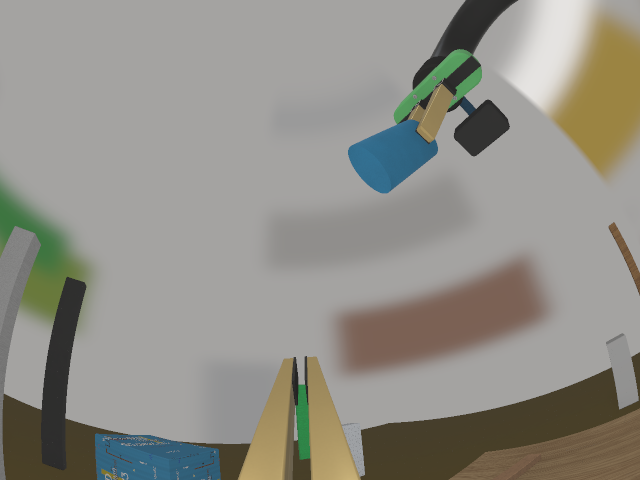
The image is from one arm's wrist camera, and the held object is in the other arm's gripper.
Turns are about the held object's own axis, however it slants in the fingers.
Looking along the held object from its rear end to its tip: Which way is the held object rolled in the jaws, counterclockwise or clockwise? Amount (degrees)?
clockwise, 4 deg
